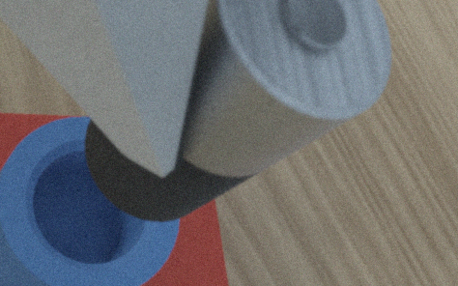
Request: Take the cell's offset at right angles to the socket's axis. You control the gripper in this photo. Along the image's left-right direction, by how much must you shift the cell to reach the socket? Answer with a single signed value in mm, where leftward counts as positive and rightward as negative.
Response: +0.8 mm
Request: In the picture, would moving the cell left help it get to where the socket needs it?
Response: Yes
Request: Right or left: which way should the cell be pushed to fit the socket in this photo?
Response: It should be pushed to the left.
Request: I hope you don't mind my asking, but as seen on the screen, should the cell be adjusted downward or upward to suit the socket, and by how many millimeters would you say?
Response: Downward, 0.9 mm
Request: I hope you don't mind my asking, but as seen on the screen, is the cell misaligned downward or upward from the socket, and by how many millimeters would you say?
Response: Upward, 0.9 mm
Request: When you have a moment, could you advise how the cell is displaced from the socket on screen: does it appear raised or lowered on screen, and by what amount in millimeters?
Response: Raised, 0.9 mm
